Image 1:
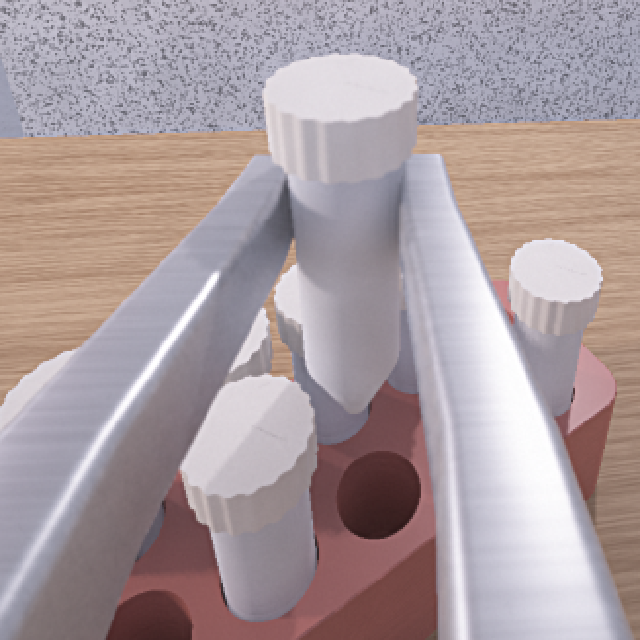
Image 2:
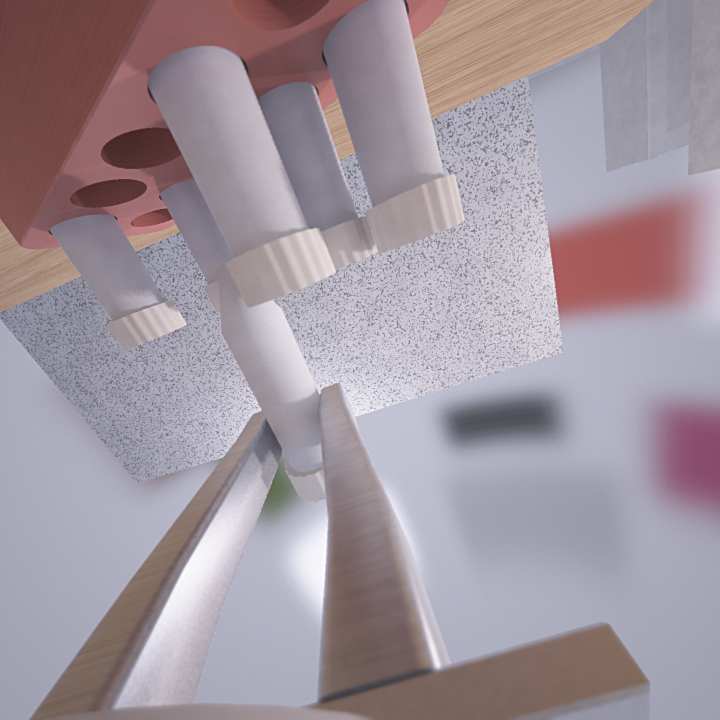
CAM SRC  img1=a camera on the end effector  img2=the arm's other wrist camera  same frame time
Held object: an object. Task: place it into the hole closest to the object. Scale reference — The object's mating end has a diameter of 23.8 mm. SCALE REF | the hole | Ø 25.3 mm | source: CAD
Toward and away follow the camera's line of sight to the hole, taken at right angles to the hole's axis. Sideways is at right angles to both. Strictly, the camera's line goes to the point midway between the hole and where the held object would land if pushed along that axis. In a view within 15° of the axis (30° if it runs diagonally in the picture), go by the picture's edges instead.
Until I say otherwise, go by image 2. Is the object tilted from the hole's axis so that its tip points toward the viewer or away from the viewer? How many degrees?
away, 2°
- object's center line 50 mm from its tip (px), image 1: (350, 266)
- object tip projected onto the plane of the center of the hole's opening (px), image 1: (360, 492)
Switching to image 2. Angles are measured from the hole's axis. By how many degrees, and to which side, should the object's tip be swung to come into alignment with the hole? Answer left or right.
2 degrees, left
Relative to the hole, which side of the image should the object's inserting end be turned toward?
Left
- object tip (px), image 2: (225, 265)
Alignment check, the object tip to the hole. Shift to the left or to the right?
left
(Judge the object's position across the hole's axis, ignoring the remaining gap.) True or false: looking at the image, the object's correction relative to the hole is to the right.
False
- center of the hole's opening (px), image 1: (378, 491)
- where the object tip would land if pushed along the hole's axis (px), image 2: (162, 143)
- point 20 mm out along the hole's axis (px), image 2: (182, 215)
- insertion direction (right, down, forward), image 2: [-0.35, -0.87, -0.34]
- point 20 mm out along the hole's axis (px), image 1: (377, 448)
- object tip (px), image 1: (355, 403)
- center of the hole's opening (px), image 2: (147, 150)
